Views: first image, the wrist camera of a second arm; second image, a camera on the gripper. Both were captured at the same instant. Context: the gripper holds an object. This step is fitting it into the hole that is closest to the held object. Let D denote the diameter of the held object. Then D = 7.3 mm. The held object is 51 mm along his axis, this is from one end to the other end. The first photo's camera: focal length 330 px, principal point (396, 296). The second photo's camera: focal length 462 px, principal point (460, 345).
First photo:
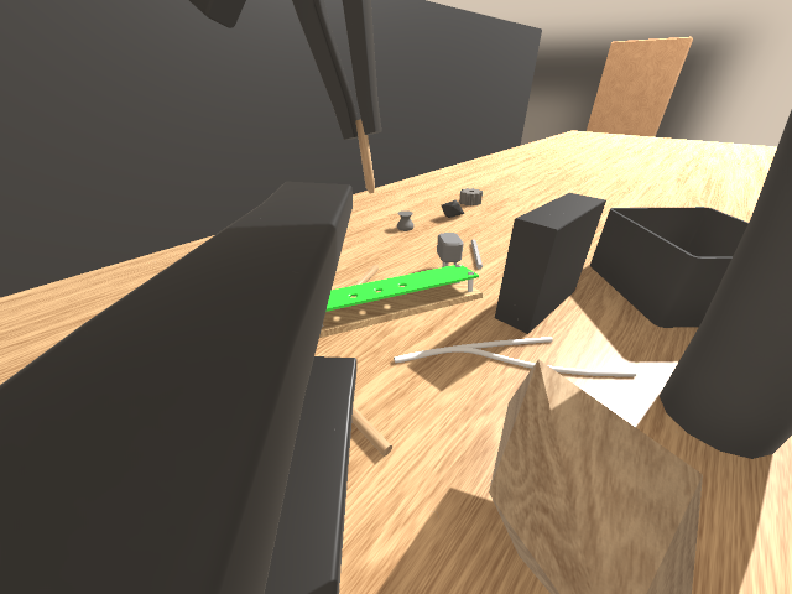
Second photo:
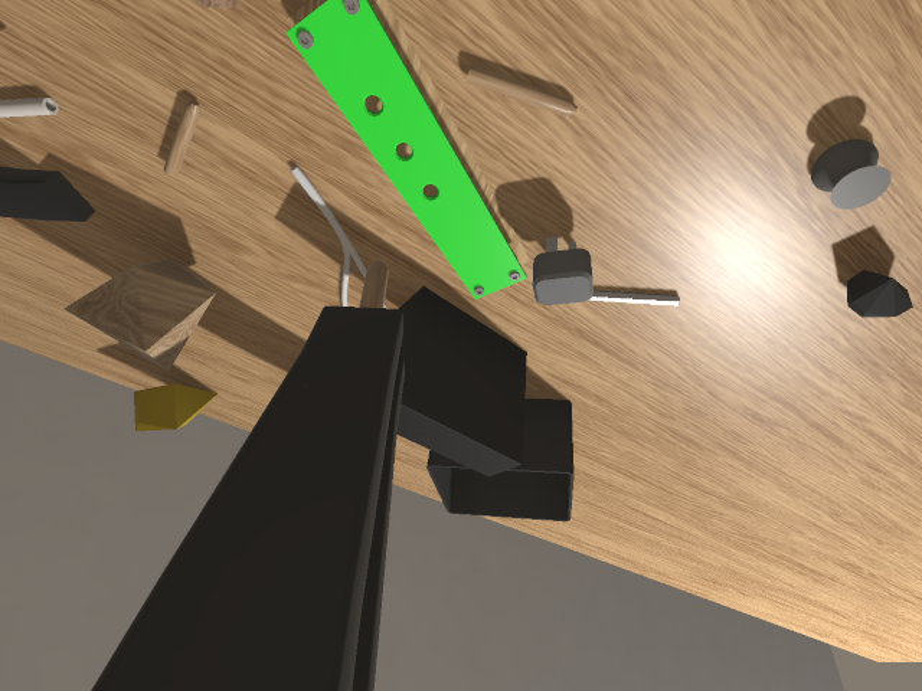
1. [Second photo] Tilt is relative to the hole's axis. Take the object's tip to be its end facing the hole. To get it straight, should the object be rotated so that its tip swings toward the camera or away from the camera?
Toward the camera
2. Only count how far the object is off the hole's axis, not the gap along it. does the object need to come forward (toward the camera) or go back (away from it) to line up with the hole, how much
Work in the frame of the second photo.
forward, 1.4 mm
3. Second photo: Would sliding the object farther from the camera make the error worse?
Yes
